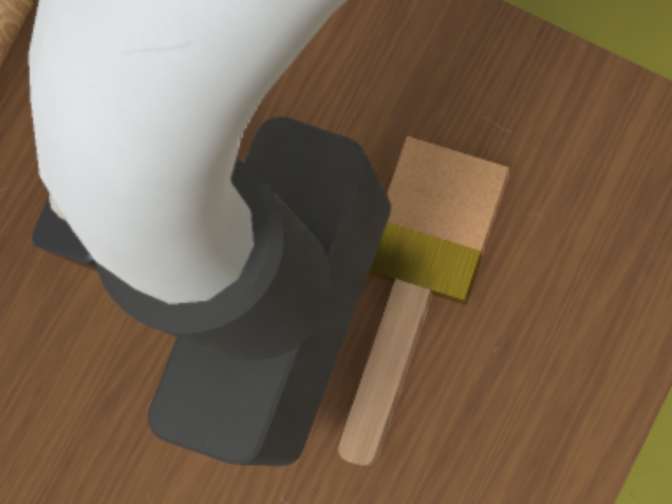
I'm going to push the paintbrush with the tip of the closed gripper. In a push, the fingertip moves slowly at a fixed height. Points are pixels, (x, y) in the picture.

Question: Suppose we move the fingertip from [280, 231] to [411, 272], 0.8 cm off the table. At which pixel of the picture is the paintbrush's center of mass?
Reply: [418, 274]

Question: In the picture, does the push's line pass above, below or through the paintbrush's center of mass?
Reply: Through it

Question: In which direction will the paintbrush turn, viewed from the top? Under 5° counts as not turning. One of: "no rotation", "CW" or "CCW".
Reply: no rotation
